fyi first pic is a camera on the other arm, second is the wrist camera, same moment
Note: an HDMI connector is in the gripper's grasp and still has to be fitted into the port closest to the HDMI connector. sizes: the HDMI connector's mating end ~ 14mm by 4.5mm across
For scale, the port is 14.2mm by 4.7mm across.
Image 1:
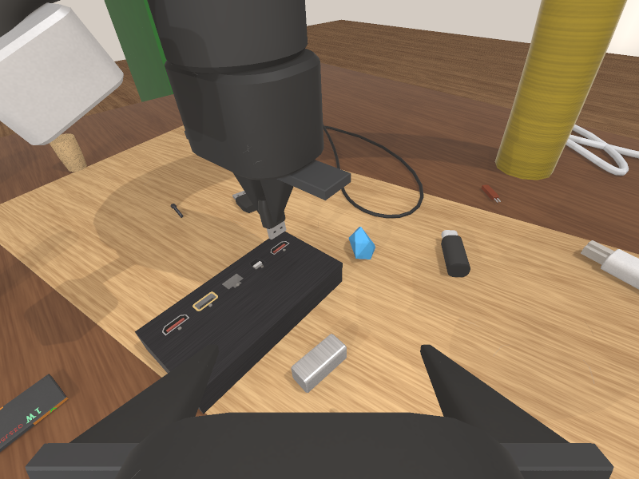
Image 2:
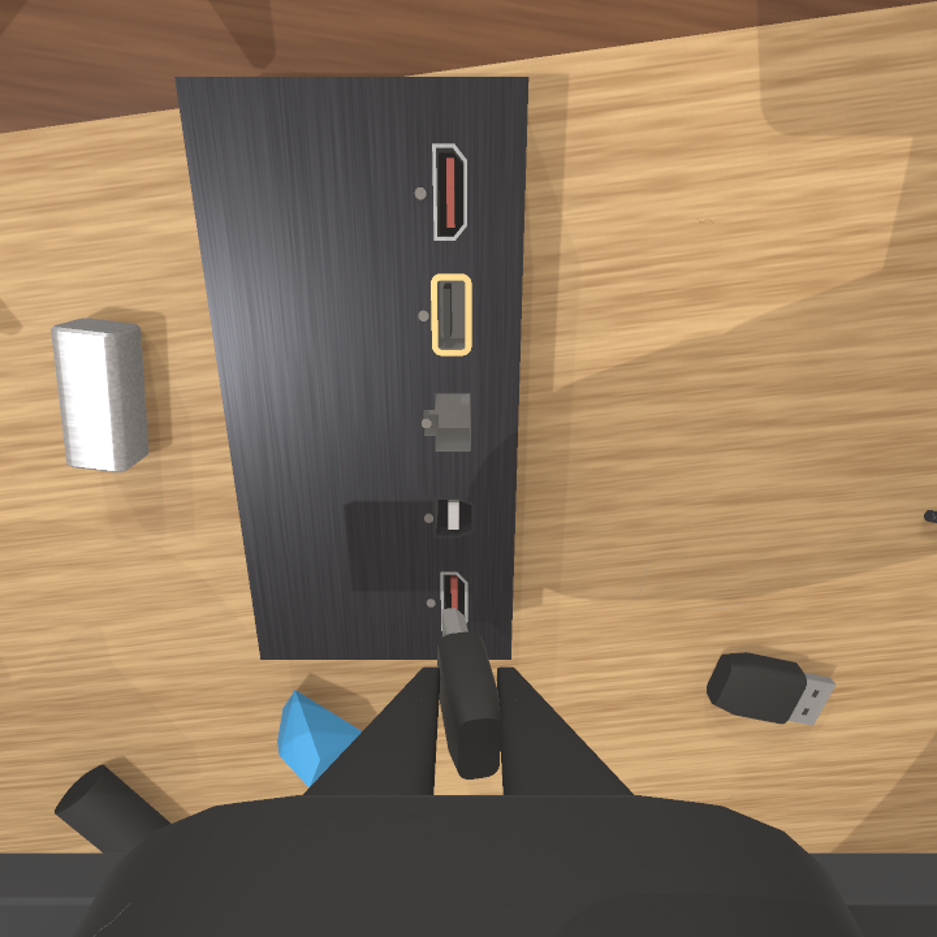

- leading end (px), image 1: (277, 234)
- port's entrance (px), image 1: (279, 247)
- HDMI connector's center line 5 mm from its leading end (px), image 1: (275, 228)
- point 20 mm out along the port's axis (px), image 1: (275, 225)
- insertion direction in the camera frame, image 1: [0.03, 0.76, 0.65]
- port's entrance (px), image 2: (454, 602)
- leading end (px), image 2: (453, 635)
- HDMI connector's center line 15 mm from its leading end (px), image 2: (465, 687)
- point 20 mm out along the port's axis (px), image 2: (452, 660)
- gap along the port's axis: 12 mm
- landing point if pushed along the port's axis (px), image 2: (454, 602)
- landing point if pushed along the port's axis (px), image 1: (279, 247)

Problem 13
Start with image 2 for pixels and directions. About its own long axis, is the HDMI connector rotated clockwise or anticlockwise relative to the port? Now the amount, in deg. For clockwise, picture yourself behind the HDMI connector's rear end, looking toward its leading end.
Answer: 0°

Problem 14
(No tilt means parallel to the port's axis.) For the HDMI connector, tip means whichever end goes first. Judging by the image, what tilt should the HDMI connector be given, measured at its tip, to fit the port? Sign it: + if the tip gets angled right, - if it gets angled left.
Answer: 10°

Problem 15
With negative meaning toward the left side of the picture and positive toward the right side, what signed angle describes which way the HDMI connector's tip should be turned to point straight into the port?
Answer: +10°

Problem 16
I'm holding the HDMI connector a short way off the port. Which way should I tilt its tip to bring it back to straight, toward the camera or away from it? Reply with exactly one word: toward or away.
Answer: away

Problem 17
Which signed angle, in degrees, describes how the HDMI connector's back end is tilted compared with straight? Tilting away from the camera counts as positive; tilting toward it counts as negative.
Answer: +2°
